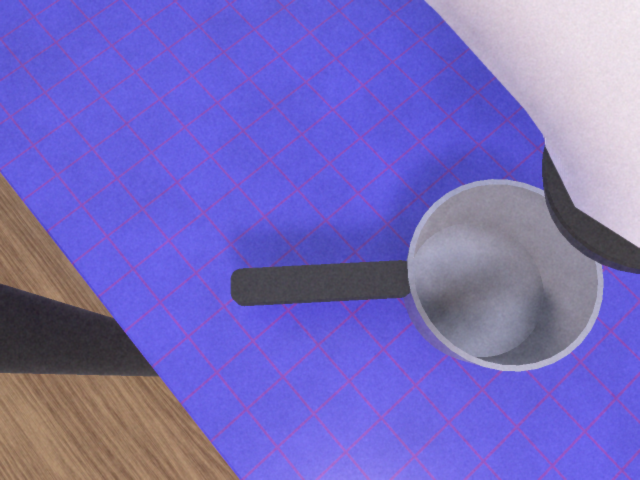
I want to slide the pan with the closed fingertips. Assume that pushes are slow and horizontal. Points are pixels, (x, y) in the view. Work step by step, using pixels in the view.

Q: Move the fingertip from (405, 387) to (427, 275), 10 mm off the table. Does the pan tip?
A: Center of mass: (475, 282)
The push is 10 mm up, and the edge of the base is 56 mm past the center of mass.
Tipping takes table friction over about 5.6, and most tables have less.
Answer: No.
